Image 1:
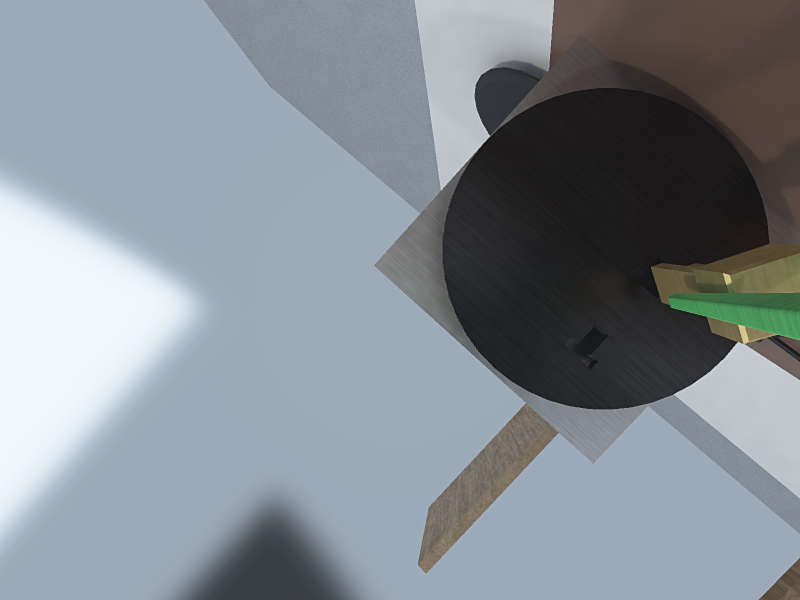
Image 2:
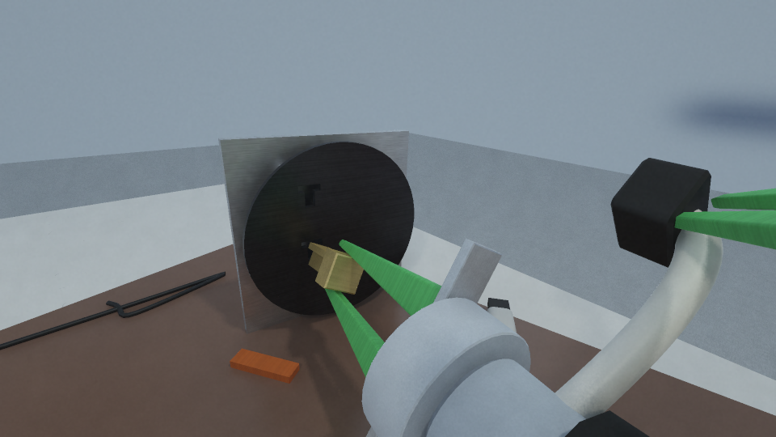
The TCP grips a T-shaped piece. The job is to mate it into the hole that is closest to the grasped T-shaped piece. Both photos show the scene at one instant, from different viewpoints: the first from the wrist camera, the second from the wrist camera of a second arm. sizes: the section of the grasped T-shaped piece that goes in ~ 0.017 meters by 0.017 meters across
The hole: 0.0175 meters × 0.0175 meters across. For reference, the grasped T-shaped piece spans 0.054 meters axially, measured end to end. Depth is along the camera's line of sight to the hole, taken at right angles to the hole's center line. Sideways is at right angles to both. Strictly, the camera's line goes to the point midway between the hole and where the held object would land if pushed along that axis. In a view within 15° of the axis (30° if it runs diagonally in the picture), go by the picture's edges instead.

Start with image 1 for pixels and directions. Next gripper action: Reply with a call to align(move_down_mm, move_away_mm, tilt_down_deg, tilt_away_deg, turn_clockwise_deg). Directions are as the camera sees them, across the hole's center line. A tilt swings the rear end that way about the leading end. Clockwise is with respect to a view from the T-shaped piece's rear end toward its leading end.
align(-2.9, -0.1, -8, 7, -27)
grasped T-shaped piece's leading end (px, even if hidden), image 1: (675, 277)
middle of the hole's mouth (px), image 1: (655, 272)
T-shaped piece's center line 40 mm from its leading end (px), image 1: (743, 290)
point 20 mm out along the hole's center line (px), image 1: (686, 270)
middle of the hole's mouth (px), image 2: (312, 250)
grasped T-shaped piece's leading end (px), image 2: (315, 254)
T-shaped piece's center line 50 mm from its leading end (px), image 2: (343, 272)
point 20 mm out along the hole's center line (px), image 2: (322, 260)
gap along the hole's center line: 13 mm
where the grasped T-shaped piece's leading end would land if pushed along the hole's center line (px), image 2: (309, 248)
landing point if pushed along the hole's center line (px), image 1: (656, 278)
